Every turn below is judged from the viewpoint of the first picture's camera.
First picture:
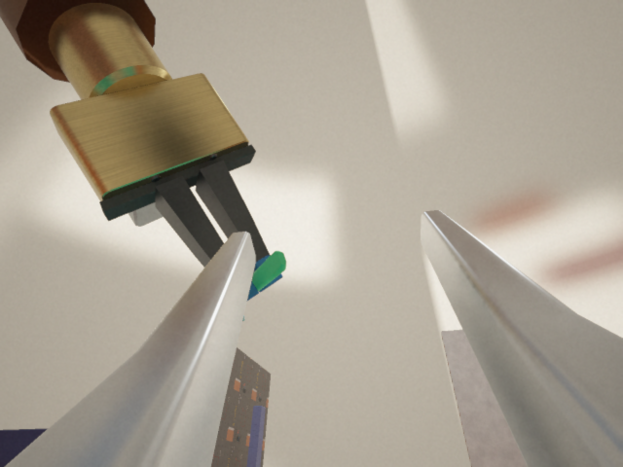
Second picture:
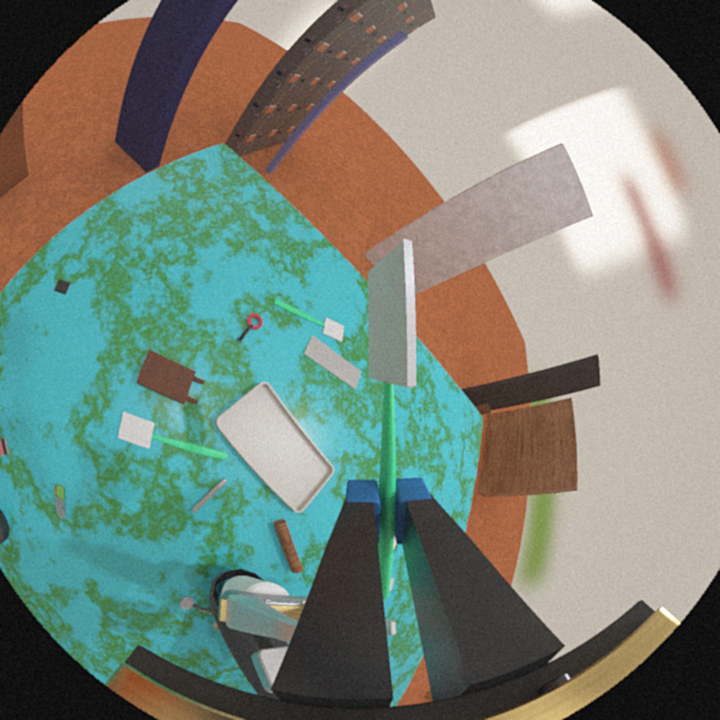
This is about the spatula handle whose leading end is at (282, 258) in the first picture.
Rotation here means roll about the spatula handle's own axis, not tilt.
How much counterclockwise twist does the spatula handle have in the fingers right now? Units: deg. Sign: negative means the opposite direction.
-17

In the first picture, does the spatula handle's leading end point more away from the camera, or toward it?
Toward

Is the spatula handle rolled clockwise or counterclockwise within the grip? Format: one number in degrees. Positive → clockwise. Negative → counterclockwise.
+17
